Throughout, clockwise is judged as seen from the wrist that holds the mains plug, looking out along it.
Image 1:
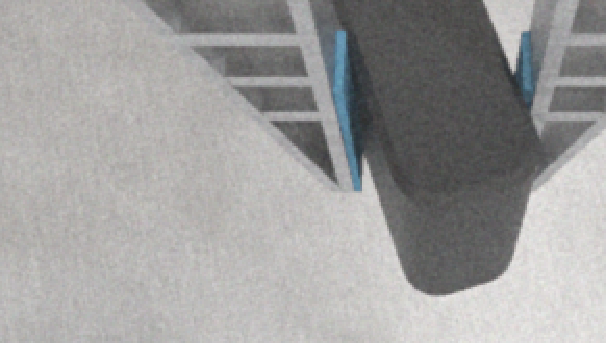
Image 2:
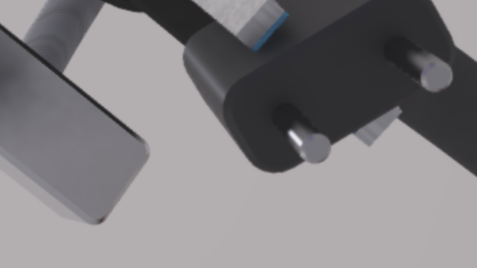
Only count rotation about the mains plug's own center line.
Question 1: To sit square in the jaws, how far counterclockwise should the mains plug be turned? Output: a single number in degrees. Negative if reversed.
-18.1
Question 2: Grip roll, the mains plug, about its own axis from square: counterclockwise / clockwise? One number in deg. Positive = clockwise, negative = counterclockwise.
-18.1
